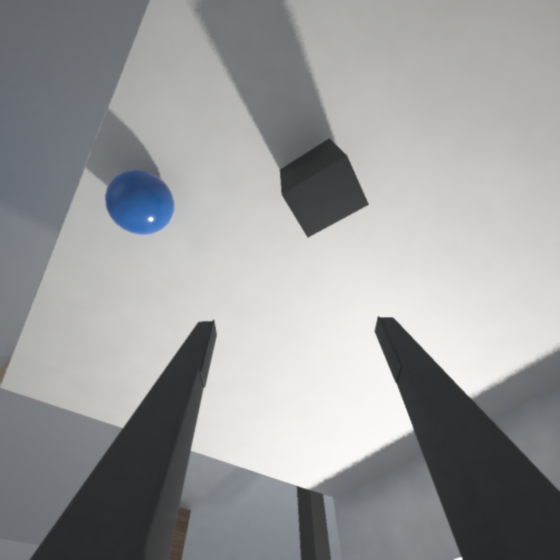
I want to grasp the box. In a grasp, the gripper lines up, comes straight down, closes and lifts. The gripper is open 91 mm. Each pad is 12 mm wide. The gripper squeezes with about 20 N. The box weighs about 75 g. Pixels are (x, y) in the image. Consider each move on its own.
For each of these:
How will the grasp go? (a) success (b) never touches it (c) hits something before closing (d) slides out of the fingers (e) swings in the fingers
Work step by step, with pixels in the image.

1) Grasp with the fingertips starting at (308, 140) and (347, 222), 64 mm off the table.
Way in: clear.
The fingers overlap it by 30 mm from their tips.
Width at the pads: 49 mm
Once gripped, the pads press on it head-on.
Weight: about 75 g
Center of mass: (319, 185), 9 mm horizontally from the middle of where it's gripped
The pads can hold that.
Answer: a

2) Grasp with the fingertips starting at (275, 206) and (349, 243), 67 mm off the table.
Way in: clear.
The fingers overlap it by 27 mm from their tips.
They meet a corner or a slope.
That's too steep for friction to hold.
Answer: d

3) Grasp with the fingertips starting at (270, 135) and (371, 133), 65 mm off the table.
Way in: clear.
Between the pads: nothing. They close 6 mm to the side of it.
Answer: b

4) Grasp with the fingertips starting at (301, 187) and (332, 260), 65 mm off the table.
Way in: a finger hits the box at (309, 192).
Answer: c

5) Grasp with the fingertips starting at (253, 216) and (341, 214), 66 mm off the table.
Way in: clear.
The fingers overlap it by 29 mm from their tips.
They meet a corner or a slope.
That's too steep for friction to hold.
Answer: d
